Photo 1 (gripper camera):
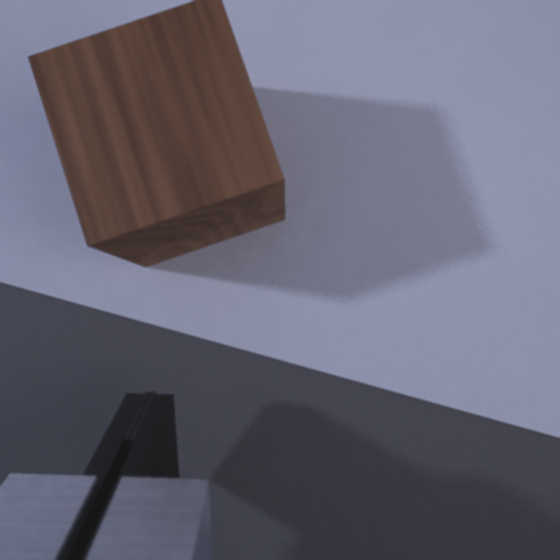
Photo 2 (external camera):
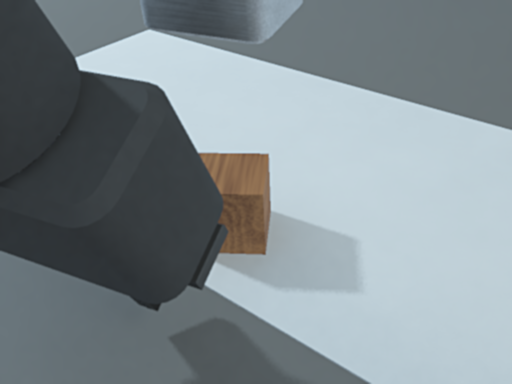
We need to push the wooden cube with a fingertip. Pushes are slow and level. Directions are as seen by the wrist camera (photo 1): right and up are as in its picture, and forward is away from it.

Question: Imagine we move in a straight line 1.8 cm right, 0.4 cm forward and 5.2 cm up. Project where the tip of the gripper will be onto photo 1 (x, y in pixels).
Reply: (240, 196)

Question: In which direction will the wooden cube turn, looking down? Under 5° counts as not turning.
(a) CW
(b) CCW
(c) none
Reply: b
